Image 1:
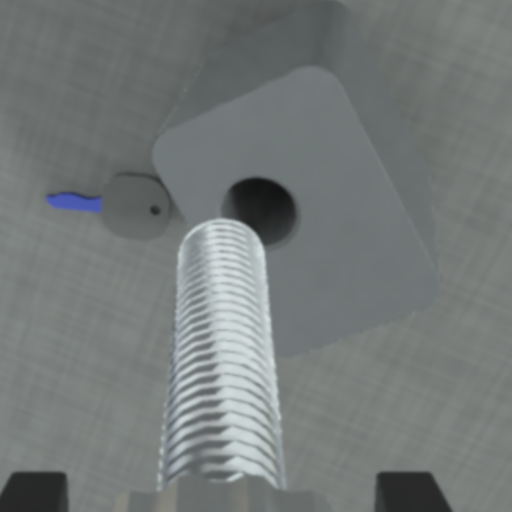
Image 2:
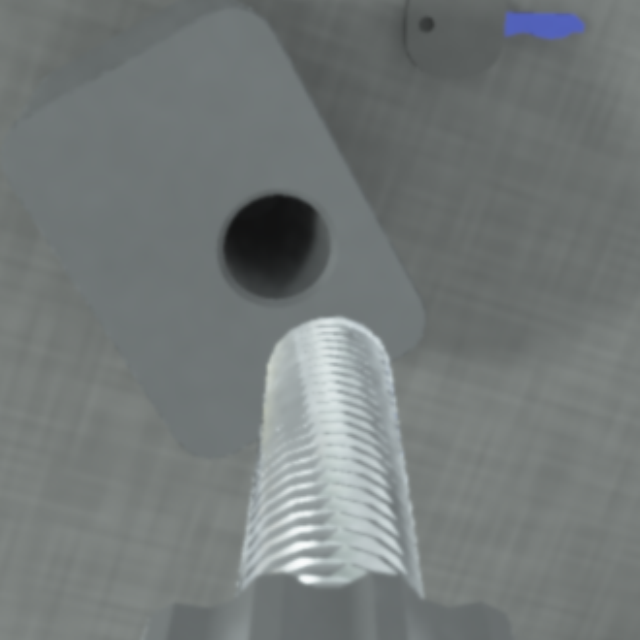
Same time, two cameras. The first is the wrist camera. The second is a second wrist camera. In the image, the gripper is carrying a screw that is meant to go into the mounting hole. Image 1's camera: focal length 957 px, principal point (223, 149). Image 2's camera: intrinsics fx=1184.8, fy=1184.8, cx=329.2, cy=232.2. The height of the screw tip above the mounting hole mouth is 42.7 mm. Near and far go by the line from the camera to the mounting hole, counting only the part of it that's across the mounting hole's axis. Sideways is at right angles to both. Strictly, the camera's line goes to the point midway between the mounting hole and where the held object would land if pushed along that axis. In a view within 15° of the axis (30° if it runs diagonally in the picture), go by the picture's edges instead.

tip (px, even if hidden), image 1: (221, 255)
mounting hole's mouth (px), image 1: (257, 214)
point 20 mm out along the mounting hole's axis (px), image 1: (248, 247)
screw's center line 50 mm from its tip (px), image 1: (221, 385)
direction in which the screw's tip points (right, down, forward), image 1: [0.00, -0.37, 0.93]
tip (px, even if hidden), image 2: (329, 373)
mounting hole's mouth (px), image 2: (278, 248)
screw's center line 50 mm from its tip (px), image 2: (329, 524)
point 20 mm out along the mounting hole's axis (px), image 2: (291, 277)
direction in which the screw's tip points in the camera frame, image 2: [0.00, -0.24, 0.97]
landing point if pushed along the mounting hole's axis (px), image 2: (294, 296)
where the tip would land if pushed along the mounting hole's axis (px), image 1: (247, 181)
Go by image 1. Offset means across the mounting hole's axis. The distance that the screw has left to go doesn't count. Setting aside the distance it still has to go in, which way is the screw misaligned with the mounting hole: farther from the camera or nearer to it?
Nearer
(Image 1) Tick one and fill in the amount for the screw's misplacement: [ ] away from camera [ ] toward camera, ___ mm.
Toward camera, 8.5 mm
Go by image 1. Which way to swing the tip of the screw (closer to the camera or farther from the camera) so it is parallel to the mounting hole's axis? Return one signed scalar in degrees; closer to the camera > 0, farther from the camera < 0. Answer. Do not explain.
+3
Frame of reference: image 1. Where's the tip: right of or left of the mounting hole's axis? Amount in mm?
left, 5.5 mm
